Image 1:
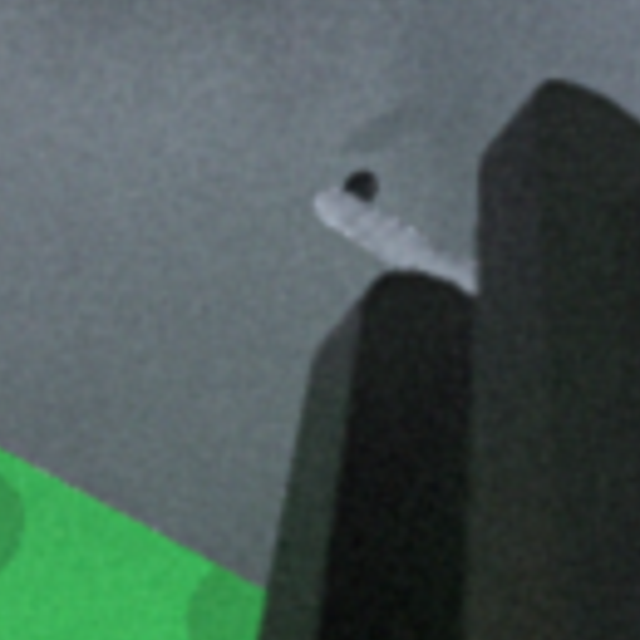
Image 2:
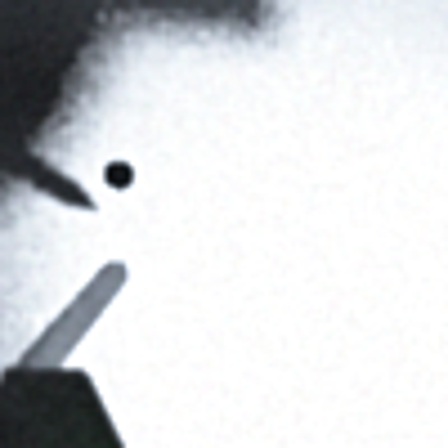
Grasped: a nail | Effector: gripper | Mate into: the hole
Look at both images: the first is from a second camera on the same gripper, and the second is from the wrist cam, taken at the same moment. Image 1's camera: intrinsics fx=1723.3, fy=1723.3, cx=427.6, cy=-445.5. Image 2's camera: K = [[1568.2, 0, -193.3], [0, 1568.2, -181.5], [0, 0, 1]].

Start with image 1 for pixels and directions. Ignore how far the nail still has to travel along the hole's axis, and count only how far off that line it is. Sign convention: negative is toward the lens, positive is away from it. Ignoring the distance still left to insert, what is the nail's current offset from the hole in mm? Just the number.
-4.9
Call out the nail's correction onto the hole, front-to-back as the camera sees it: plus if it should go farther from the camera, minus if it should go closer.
+4.9 mm
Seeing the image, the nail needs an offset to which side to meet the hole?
The right
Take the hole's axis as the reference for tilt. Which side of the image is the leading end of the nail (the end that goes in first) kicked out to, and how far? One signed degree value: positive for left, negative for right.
14.5°
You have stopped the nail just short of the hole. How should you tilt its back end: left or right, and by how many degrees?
Left, 14.5°
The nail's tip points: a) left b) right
a
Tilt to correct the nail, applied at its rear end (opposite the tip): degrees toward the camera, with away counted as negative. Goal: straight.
-14.3°
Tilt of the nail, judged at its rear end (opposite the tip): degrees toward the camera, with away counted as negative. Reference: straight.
14.3°
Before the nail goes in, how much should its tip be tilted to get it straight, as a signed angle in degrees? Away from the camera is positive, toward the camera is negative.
-14.3°
